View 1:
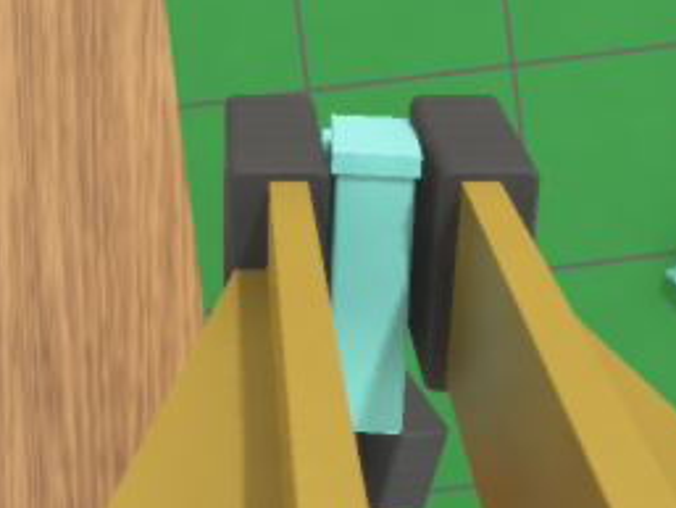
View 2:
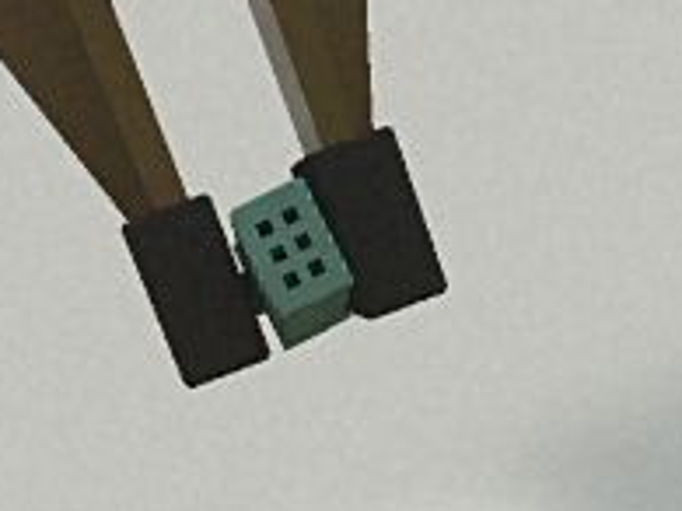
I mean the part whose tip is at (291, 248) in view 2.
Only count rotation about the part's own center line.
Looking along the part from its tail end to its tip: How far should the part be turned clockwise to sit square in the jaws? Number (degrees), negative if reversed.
-6

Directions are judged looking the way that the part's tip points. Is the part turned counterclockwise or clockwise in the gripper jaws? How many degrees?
clockwise, 6°

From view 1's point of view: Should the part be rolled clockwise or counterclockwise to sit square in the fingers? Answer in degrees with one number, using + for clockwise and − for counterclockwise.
-6

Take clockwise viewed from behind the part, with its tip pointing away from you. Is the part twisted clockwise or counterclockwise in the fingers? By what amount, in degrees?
clockwise, 6°
